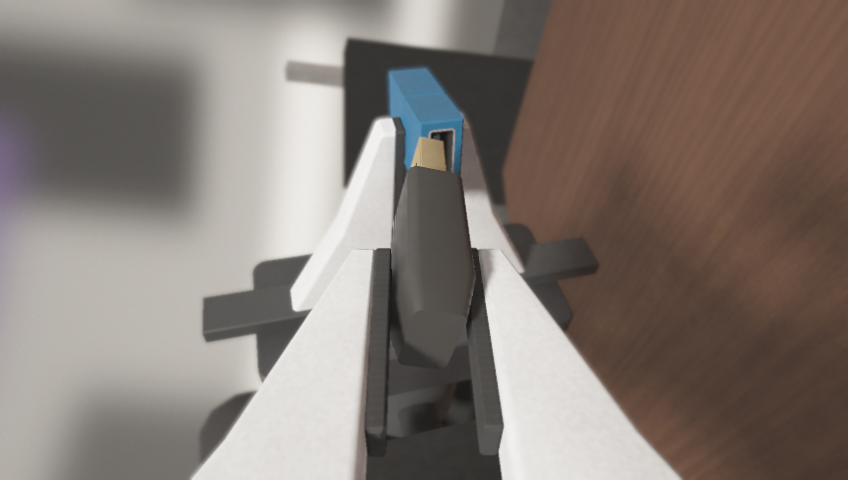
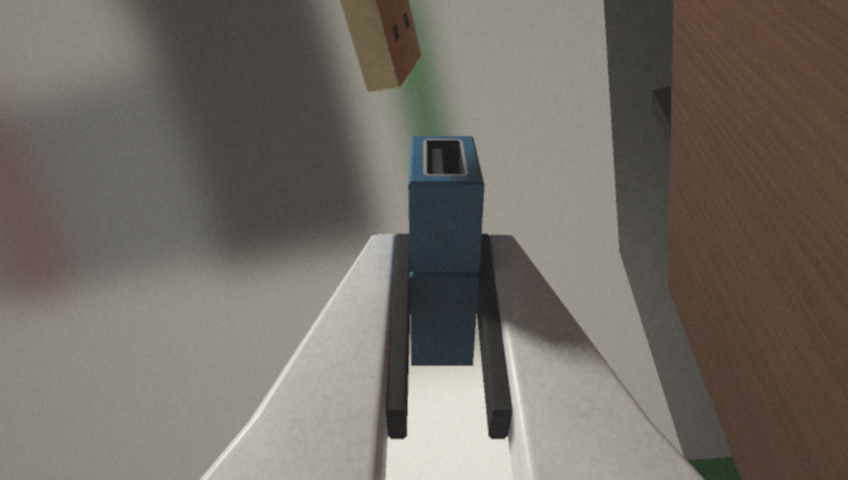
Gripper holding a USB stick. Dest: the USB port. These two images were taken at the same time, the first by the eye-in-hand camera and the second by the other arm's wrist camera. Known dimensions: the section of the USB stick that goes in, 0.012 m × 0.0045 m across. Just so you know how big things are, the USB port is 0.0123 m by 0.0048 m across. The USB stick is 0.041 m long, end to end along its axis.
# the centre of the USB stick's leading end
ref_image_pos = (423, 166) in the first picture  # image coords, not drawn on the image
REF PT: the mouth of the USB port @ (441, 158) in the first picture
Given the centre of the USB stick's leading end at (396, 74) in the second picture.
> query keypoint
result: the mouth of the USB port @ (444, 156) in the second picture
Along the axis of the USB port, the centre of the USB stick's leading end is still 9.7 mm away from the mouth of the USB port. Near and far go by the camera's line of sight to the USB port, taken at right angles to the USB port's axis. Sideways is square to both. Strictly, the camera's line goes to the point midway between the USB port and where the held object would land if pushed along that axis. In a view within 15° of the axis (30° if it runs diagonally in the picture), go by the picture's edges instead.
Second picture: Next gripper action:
Tilt the USB stick's back end 13° right and 4° away from the camera, pivoting on its leading end. Twist it 13° counterclockwise, as seen from its back end. Shift the USB stick 6.3 mm right and 4.4 mm towards the camera. Then push it straight in.

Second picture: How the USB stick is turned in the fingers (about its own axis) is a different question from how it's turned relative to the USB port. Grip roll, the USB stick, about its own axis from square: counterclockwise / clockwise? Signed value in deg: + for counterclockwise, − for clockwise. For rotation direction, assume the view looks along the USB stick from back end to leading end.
-13

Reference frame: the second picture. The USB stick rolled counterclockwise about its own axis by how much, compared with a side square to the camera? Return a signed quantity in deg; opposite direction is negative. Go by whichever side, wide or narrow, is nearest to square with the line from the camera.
-20

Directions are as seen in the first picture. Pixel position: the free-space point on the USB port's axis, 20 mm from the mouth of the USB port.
(472, 211)

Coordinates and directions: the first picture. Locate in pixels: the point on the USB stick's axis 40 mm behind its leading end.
(430, 336)

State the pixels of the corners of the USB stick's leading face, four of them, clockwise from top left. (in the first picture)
(419, 135), (443, 140), (427, 193), (404, 189)

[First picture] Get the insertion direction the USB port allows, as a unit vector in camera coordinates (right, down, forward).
[-0.25, -0.59, 0.77]

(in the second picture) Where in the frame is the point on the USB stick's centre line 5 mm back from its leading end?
(386, 35)

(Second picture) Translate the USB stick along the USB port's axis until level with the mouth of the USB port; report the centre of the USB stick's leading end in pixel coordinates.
(398, 144)

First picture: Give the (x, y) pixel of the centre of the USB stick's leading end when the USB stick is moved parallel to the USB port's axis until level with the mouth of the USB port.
(411, 142)
